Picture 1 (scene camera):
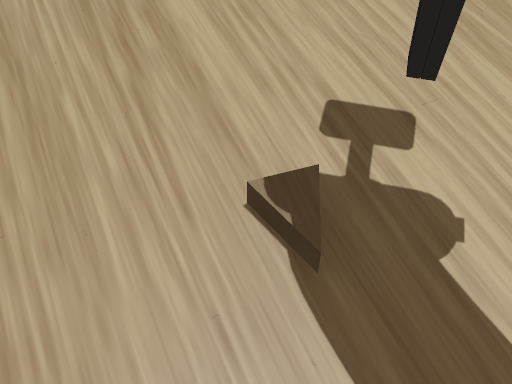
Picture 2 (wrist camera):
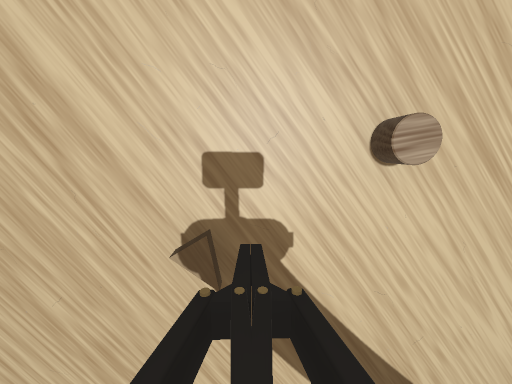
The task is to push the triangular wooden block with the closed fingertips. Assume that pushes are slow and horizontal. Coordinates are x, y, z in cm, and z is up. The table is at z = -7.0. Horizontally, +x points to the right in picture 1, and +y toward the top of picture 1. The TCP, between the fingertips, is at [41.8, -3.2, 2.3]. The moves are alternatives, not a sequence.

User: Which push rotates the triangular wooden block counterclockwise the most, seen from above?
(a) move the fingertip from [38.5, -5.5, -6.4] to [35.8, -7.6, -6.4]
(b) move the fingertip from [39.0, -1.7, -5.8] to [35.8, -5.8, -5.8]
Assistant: (b)

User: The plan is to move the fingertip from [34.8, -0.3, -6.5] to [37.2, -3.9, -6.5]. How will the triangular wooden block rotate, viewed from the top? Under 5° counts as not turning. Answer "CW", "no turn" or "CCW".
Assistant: CW

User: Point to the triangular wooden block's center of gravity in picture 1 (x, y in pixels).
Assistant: [294, 208]

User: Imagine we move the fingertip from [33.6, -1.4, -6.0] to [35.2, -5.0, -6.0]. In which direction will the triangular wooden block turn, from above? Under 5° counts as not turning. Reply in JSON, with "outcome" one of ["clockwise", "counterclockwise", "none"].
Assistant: {"outcome": "none"}

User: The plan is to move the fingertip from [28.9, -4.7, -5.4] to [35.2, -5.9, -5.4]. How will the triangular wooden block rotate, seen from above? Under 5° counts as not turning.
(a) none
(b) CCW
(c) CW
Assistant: c

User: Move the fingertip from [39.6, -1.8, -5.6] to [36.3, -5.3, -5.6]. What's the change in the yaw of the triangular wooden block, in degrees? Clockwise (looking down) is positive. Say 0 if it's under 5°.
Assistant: -17

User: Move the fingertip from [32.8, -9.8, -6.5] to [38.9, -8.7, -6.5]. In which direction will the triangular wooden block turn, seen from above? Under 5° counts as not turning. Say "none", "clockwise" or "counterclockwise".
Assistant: counterclockwise

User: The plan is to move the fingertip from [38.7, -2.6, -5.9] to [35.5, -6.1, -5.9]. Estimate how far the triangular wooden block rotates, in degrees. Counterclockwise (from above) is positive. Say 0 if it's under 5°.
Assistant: 21

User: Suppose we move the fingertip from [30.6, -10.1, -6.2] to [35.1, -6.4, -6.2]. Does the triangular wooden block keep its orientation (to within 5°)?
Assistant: Yes.

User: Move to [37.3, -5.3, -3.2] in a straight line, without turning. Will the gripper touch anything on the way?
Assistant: No.
